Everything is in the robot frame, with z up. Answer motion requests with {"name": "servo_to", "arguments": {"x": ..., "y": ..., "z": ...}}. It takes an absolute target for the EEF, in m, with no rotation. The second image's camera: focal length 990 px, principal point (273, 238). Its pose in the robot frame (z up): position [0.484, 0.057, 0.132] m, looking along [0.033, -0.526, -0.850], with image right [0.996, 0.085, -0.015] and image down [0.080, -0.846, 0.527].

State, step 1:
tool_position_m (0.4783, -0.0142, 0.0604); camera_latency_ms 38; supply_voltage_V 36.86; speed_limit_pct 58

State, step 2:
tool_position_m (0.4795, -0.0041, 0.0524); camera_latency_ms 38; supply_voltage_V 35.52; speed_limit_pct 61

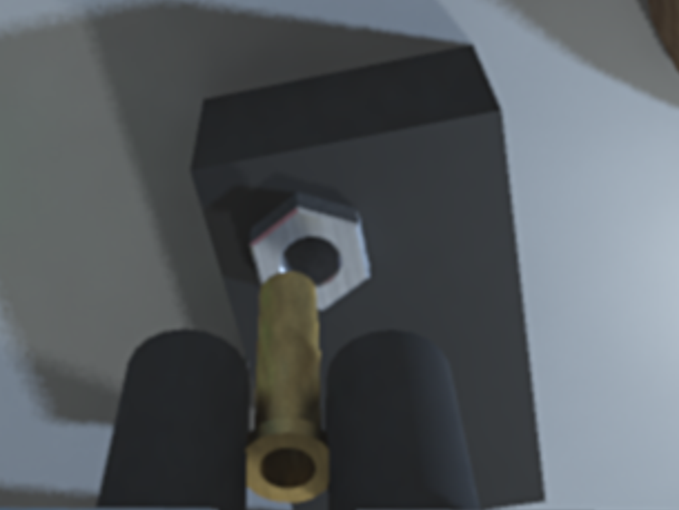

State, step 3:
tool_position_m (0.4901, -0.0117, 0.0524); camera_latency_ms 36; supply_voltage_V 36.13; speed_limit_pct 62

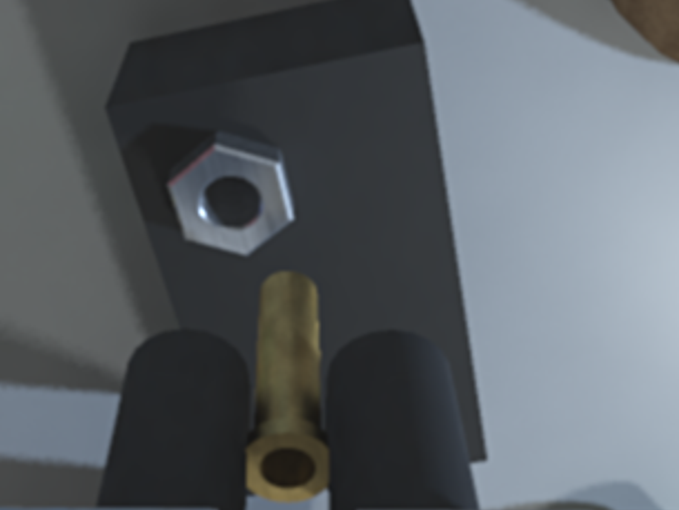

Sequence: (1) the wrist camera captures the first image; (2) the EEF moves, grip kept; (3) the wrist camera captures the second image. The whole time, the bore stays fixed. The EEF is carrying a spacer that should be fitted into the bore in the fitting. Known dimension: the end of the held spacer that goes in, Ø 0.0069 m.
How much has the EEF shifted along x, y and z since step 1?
(0.0118, 0.0025, -0.0080)
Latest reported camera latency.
36 ms
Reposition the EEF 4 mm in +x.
{"name": "servo_to", "arguments": {"x": 0.4941, "y": -0.0117, "z": 0.0524}}
